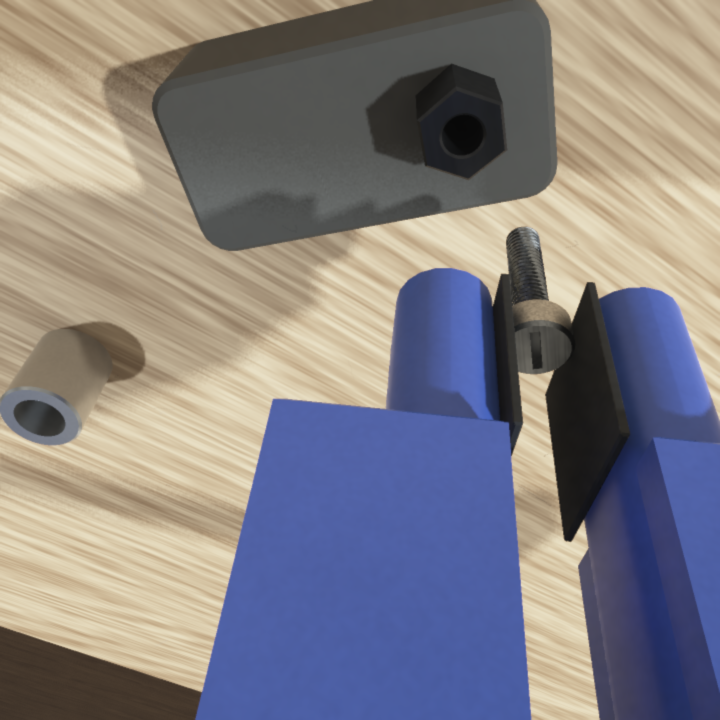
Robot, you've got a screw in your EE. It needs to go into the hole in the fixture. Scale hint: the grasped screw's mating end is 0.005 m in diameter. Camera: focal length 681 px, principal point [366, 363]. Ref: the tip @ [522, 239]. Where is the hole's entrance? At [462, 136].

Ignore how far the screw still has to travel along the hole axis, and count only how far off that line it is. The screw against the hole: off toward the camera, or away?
away
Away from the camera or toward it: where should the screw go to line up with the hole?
Toward it
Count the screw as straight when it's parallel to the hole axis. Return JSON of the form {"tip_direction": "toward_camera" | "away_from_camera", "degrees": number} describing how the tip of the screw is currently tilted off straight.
{"tip_direction": "toward_camera", "degrees": 5}
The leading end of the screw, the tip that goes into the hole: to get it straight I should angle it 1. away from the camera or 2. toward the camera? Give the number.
1
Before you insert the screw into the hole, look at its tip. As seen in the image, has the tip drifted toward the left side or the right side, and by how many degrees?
The right side, 5 degrees
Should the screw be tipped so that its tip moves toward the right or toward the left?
Its tip should move toward the left.
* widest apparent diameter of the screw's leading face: 34 px
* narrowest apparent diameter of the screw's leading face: 26 px
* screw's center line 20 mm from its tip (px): [533, 331]
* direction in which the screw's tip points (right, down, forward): [0.09, -0.71, 0.69]
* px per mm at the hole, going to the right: 7.1
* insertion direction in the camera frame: [0.04, -0.63, 0.77]
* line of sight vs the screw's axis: 36°
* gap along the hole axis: 7.0 mm
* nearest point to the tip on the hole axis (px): [466, 155]
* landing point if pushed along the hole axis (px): [516, 217]
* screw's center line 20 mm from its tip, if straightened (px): [544, 317]
